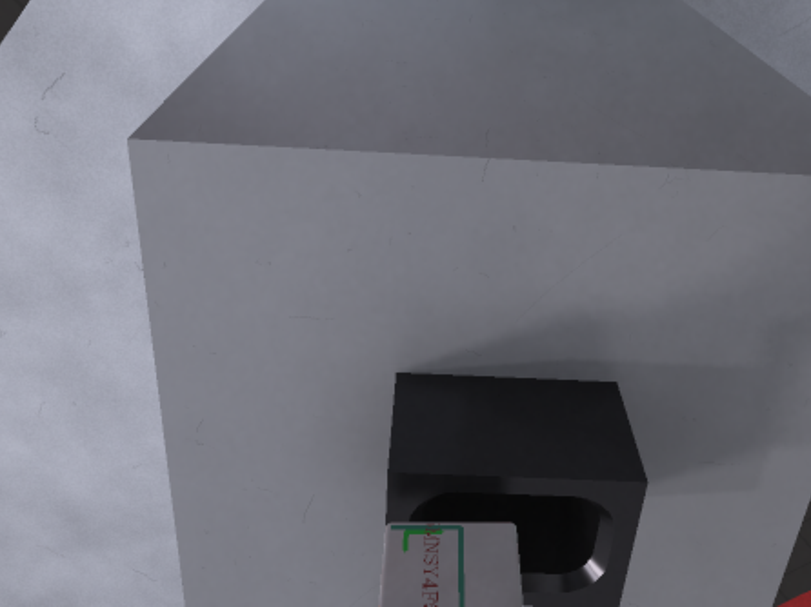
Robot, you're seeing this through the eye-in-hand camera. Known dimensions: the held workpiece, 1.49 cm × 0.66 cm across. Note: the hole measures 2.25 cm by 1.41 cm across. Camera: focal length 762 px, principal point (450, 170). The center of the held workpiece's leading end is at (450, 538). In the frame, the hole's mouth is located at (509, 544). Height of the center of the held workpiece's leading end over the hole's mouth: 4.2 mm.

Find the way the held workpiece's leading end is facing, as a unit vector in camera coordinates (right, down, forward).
[0.00, -0.45, 0.89]
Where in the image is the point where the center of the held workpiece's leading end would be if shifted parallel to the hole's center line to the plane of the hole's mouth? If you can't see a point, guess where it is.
(450, 508)
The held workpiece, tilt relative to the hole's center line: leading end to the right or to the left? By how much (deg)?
right, 1°
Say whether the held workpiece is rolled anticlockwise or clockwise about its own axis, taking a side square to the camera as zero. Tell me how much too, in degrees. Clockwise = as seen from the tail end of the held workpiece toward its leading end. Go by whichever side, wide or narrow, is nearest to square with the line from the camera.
0°
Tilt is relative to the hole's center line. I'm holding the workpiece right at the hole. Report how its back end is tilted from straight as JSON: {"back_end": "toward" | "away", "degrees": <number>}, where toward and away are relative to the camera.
{"back_end": "away", "degrees": 2}
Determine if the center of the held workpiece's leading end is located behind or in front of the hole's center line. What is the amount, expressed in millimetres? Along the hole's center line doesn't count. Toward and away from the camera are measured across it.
in front, 6.7 mm
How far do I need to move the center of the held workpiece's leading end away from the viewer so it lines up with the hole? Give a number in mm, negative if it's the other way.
6.7
